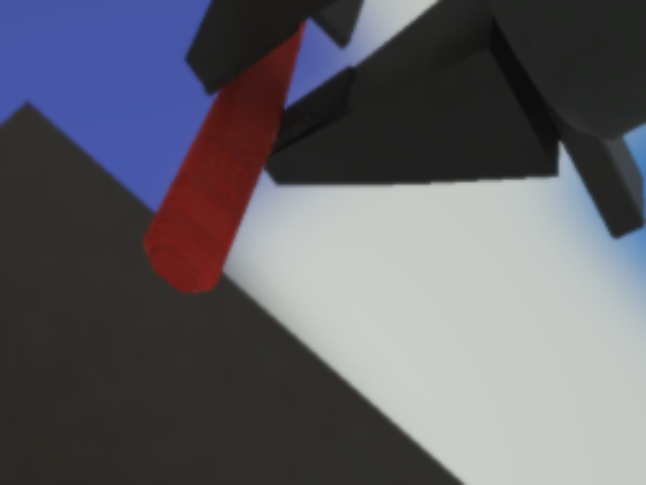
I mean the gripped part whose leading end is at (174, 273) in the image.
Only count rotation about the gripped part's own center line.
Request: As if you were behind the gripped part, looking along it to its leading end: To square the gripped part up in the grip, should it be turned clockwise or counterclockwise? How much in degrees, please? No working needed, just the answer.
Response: 12.8 degrees counterclockwise
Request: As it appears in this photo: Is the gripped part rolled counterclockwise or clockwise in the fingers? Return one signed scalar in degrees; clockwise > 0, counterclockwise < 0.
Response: -12.8
